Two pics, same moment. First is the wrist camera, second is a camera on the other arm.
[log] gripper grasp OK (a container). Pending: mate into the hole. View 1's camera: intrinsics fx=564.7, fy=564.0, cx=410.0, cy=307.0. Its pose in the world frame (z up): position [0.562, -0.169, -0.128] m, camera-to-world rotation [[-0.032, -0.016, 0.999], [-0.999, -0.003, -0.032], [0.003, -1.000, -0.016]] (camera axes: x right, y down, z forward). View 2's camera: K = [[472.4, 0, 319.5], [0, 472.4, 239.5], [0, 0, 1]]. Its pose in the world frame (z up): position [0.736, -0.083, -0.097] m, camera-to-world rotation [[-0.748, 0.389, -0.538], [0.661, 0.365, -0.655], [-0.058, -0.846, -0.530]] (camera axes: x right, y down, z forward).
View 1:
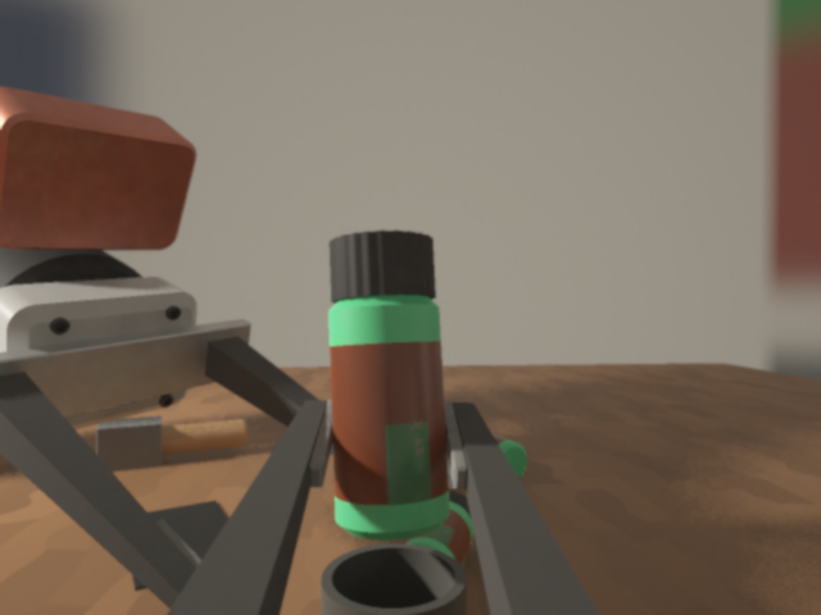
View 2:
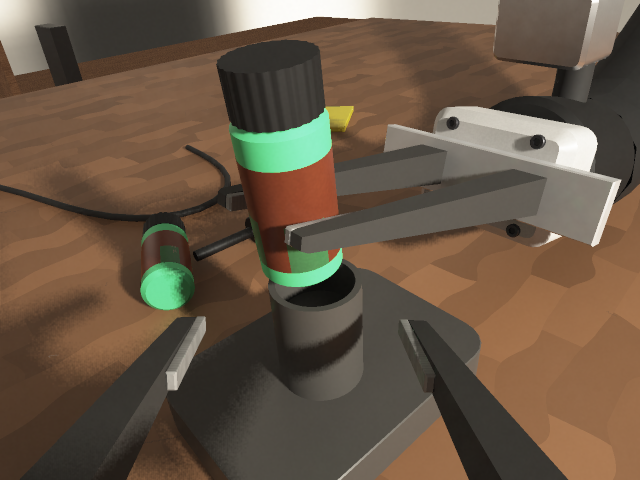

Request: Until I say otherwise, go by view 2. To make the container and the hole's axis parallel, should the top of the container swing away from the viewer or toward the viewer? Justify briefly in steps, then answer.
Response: If it were straight, the container would be seen about 55° from end-on
It's seen about 50° from end-on
Its top leans 55 - 50 = 5° toward the viewer, so its lower end points away from the viewer
=> away

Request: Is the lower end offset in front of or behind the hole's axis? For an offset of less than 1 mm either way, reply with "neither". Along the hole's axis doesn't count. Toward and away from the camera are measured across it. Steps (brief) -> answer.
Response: View 2: lower end at (302, 264), hole at (315, 280)
View 1: lower end at (393, 525), hole at (393, 574)
Let g be the gap along the axis, d the offset away from view 2's camera, and s the offset to the right in view 2
s ≈ -3.1 mm
In view 2 it looks 4.8 mm out along the axis: 0.8 g + 0.6 d + 0.01 s = 4.8
In view 1 it looks 8.8 mm out along the axis: 0.9 g - 0.27 d - 0.35 s = 8.8
Solving: g = 7.8 mm, d = -2.4 mm
=> in front

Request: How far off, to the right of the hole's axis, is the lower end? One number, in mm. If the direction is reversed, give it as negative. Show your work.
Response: Lower end at (302, 264), hole at (315, 280)
Gap along the axis ≈ 7.9 mm
Pushed straight in, it lands at (304, 286)
Its miss has a component of 10.7 px to the left
Scale that way ≈ 3.48 px/mm
Offset = 10.7 / 3.48 = 3.1 mm
=> -3.1
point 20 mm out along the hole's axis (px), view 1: (394, 469)
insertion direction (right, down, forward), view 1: [0.00, 1.00, 0.02]
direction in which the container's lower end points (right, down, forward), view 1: [0.05, 1.00, -0.08]
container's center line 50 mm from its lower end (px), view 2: (273, 85)
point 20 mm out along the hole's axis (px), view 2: (310, 220)
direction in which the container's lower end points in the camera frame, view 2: [0.10, 0.78, 0.61]
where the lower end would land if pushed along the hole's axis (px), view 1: (393, 565)
